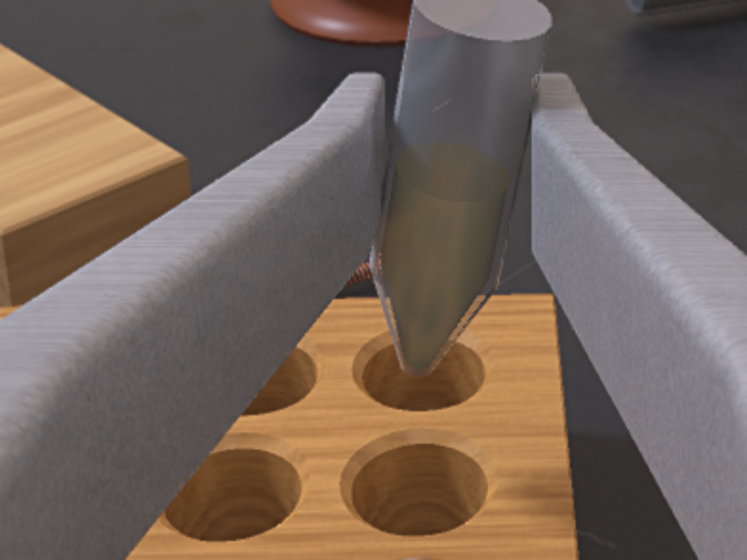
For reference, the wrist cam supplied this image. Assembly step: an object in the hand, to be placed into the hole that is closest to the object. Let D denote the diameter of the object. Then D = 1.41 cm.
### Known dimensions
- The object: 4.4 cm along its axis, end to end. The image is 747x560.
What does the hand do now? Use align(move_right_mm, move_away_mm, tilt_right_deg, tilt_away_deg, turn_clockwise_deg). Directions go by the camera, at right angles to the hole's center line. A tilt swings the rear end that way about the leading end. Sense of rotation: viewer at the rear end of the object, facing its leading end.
align(-0.1, -0.9, -10, 1, 0)
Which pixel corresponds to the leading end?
[416, 366]
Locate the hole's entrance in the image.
[419, 479]
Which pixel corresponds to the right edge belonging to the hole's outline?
[487, 475]
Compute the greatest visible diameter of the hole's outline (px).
137 px
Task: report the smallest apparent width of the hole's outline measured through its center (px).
92 px
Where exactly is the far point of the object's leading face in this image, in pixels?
[416, 356]
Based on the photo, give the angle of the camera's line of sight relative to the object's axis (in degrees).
53 degrees
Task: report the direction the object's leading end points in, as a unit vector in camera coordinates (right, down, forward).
[-0.18, 0.92, 0.35]
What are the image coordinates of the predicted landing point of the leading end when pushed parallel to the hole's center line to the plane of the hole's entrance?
[419, 474]
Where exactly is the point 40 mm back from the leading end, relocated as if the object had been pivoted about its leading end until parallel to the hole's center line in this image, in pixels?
[406, 35]
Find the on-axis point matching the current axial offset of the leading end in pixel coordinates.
[415, 371]
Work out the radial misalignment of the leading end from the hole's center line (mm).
0.9 mm
